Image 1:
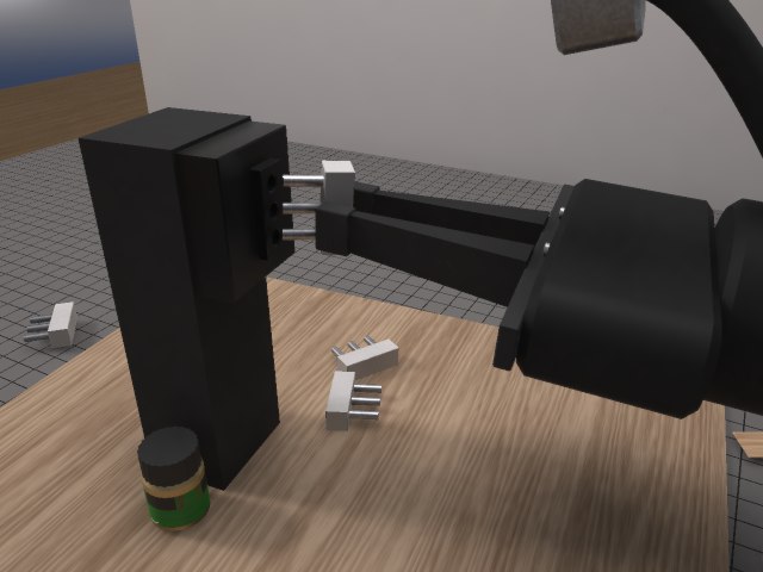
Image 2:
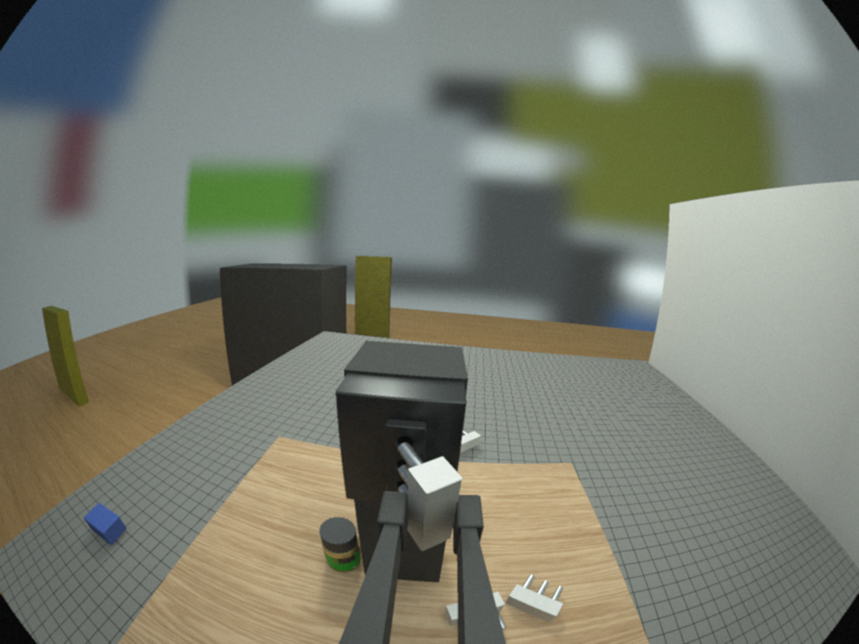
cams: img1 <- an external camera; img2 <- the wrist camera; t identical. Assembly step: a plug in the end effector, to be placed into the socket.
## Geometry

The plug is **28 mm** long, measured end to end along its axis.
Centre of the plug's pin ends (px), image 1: [282, 208]
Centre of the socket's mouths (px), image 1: [274, 210]
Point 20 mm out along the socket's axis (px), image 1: [317, 217]
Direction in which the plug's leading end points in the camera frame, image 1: [-0.98, 0.02, -0.20]
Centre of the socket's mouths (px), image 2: [404, 466]
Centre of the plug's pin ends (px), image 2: [403, 469]
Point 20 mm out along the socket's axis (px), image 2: [398, 500]
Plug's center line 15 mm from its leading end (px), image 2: [421, 494]
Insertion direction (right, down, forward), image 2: [0.04, -0.24, 0.97]
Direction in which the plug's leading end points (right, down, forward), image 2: [-0.50, -0.31, 0.81]
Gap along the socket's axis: 4.0 mm
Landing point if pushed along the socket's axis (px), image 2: [404, 463]
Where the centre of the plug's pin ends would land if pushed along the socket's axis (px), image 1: [274, 206]
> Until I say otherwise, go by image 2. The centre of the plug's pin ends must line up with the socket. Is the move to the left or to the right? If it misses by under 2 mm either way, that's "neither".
neither
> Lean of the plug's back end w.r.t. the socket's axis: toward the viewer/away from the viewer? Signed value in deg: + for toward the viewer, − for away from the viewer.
-2
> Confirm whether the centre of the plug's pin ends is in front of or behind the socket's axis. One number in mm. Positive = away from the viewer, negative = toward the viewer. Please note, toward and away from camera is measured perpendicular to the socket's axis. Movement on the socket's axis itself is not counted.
-1.8
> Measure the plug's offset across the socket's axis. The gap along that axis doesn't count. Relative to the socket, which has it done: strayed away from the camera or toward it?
toward
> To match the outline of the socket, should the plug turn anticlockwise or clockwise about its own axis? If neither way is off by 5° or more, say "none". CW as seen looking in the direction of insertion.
none
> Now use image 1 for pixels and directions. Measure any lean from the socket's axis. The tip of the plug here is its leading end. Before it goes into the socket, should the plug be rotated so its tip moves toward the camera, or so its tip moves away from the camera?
It should be rotated so its tip moves away from the camera.
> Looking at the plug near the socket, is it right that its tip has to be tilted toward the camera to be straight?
No
